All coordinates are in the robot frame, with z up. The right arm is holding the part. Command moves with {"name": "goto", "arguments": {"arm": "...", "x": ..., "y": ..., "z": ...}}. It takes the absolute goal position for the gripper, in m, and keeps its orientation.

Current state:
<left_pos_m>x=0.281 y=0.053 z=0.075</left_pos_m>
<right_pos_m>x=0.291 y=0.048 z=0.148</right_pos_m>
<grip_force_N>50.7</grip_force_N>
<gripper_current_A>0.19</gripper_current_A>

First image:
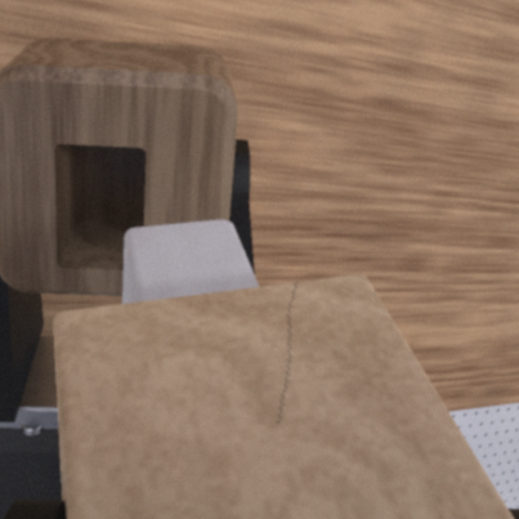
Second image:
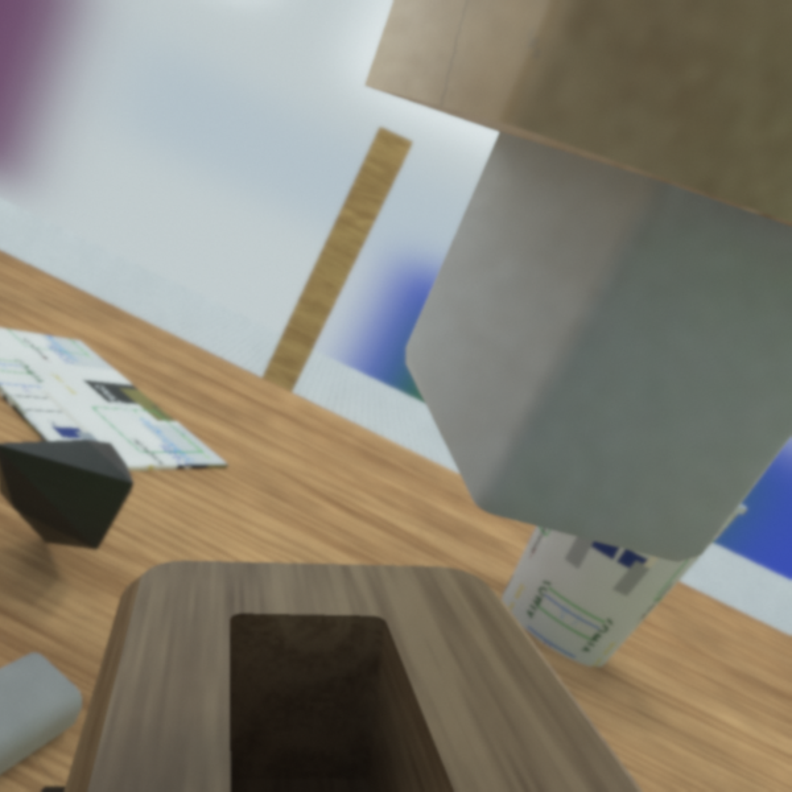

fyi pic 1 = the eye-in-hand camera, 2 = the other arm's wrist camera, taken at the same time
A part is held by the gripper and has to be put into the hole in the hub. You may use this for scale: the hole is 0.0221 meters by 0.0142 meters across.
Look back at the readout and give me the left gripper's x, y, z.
x=0.281 y=0.053 z=0.075
